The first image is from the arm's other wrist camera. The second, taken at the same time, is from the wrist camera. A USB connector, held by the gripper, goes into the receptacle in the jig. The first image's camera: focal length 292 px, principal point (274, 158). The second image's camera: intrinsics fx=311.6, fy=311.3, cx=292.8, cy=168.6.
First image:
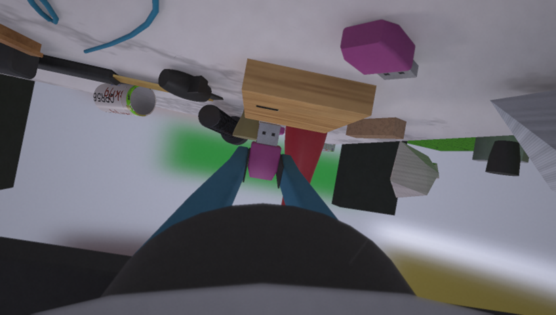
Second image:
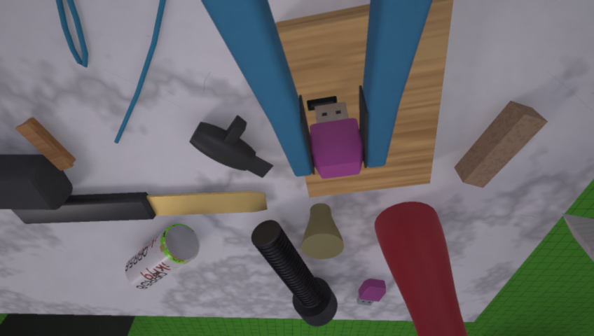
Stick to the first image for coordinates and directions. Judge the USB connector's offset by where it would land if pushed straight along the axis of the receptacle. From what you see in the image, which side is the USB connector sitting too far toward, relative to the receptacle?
The right
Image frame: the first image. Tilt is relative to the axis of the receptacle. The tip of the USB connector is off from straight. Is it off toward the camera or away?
toward
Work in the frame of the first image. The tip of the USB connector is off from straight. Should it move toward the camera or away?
away
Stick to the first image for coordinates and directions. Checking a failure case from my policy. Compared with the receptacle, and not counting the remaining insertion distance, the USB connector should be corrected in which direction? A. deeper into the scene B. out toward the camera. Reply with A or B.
A
